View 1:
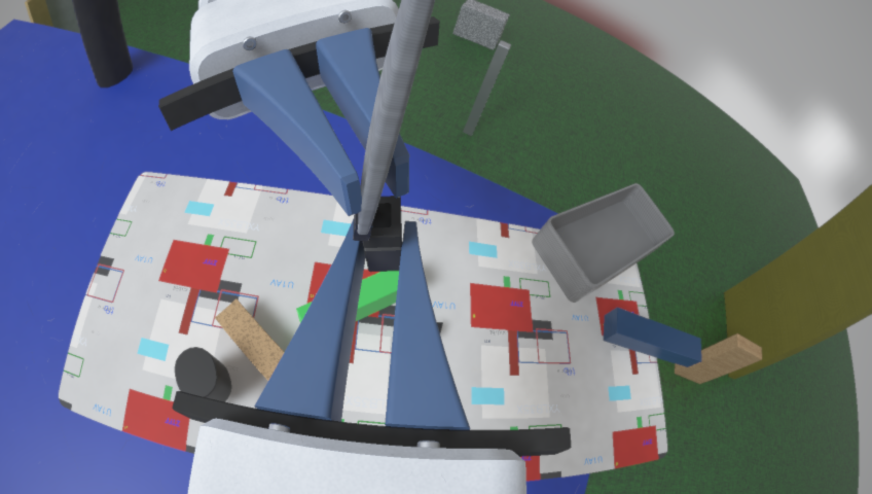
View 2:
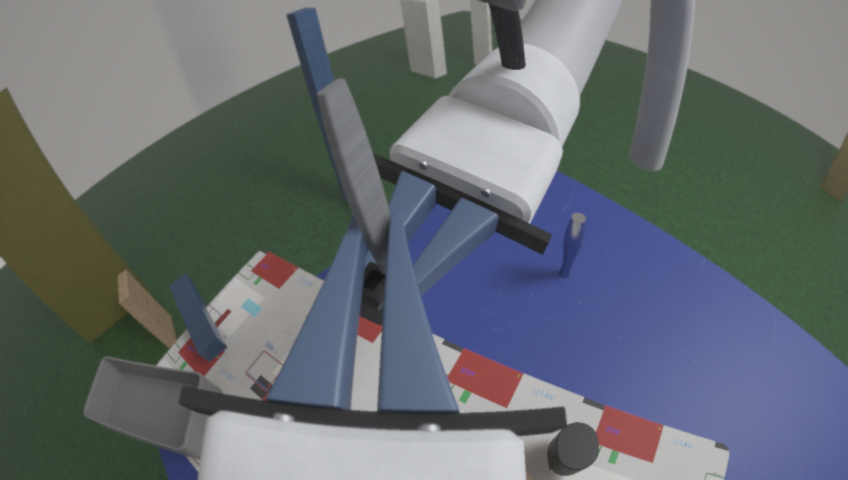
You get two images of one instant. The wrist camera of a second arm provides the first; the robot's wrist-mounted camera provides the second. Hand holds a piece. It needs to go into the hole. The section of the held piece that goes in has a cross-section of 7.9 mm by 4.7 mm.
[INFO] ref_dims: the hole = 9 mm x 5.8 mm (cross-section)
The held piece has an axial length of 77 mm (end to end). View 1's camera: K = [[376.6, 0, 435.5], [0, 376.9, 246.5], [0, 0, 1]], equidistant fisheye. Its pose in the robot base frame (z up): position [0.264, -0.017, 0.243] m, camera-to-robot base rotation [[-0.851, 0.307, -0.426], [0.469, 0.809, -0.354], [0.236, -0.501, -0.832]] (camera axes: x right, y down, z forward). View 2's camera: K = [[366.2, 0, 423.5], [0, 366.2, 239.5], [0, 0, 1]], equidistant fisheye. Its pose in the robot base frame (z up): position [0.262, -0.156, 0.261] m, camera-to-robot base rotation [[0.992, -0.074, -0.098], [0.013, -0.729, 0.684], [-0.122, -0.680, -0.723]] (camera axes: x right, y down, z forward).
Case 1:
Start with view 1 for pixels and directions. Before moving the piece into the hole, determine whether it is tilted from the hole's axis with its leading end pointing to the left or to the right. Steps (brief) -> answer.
Leading end at [361, 229]
50 mm back along its center line: [394, 85]
If it were straight, that would be at [337, 82]
The difference has a component of 56.2 px to the right
At about 5.39 px/mm, that's 56.2 / 5.39 = 10.4 mm
Its tail end leans asin(10.4 / 50) = 12° that way, so its leading end points to the left
Final answer: left
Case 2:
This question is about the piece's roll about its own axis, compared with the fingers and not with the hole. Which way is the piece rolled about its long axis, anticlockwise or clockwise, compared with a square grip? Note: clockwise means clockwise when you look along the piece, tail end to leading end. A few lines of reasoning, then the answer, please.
Across its leading end, its midline runs from [353, 229] to [369, 230]
Square in the fingers, that would run from [353, 232] to [368, 227]
So it's rolled about 24° clockwise
Final answer: clockwise
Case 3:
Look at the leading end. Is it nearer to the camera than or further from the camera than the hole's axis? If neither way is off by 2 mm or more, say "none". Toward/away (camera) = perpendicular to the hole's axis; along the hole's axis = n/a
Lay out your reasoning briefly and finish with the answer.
View 1: leading end at [361, 229], hole at [381, 215]
View 2: leading end at [393, 272], hole at [373, 280]
Let g be the gap along the axis, d the offset away from view 1's camera, and s the offset to the right in view 1
s ≈ -6.6 mm
In view 1 it looks -3.6 mm out along the axis: 0.58 g + 0.81 d + 0.04 s = -3.6
In view 2 it looks 1.7 mm out along the axis: 0.54 g - 0.73 d + 0.41 s = 1.7
Solving: g = 1.3 mm, d = -5.1 mm
Final answer: nearer
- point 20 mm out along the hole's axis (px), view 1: [377, 169]
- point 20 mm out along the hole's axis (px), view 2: [368, 248]
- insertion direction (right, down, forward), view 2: [-0.03, 0.63, 0.78]
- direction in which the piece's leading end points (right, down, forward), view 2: [0.16, 0.69, 0.71]
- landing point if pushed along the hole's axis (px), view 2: [393, 274]
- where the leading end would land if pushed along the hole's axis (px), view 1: [361, 232]
